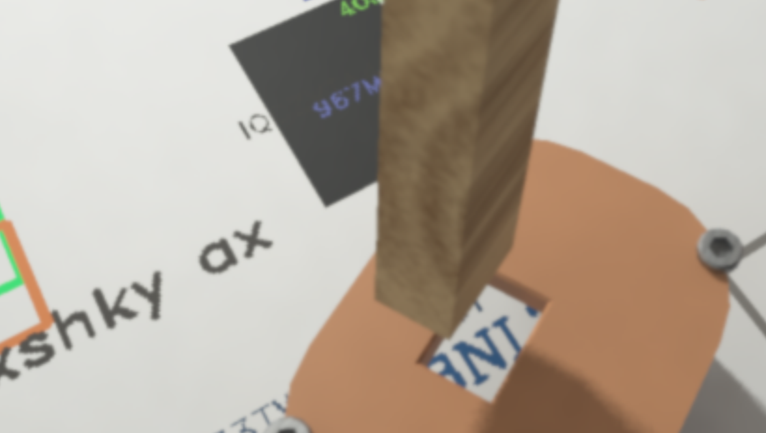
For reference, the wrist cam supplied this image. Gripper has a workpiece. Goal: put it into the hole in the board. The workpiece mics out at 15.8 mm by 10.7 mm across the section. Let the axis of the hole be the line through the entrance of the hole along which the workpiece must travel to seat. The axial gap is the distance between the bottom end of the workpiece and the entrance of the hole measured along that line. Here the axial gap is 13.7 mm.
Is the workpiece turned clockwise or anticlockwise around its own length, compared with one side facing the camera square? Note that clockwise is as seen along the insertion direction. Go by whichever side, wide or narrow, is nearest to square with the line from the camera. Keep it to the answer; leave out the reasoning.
clockwise
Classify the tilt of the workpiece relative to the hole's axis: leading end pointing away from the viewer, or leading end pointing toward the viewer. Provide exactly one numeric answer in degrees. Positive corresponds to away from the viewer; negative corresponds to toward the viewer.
-7.9
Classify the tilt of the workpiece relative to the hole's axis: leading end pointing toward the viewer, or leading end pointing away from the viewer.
toward
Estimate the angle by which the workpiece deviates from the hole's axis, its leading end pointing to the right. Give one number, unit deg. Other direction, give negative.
-5.4
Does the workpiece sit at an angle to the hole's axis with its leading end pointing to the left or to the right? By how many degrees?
5.4° left
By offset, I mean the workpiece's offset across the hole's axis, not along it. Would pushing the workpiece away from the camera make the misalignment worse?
Yes
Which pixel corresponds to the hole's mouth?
[485, 331]
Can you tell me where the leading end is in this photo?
[445, 277]
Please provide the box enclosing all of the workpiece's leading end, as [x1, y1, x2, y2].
[384, 223, 502, 335]
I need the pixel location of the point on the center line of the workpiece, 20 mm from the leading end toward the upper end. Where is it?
[456, 179]
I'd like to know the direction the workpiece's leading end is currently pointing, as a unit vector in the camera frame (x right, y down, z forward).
[-0.14, 0.68, 0.72]
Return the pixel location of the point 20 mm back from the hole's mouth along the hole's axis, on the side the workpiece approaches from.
[485, 267]
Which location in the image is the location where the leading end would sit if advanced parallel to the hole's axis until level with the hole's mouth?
[448, 319]
